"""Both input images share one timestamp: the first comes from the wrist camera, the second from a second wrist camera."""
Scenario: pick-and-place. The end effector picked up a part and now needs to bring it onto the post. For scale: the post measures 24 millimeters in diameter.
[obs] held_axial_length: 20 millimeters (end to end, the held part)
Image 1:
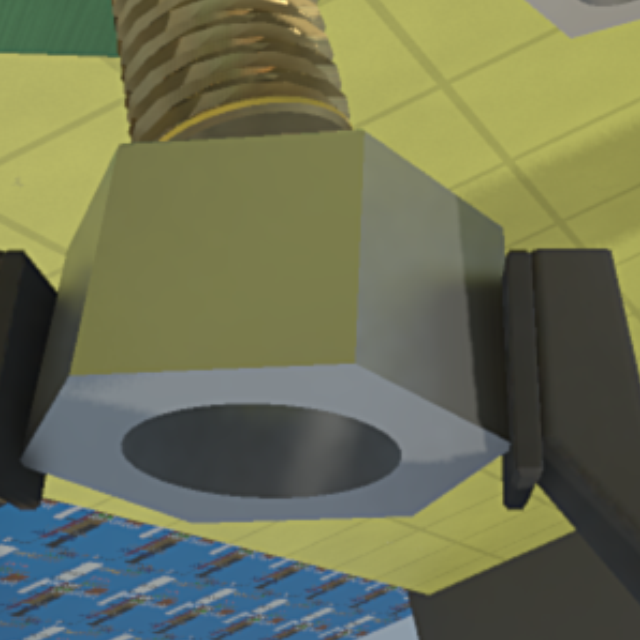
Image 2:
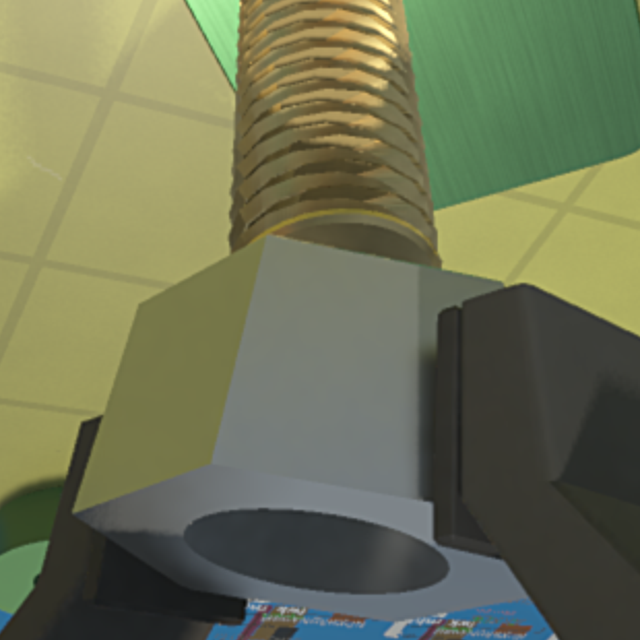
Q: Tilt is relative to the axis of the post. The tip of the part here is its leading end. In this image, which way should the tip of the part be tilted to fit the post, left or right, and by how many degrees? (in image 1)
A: Left, 16 degrees

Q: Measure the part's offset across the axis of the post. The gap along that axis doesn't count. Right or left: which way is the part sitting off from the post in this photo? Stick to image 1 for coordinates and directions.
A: right

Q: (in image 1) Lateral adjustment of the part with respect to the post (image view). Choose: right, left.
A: Left
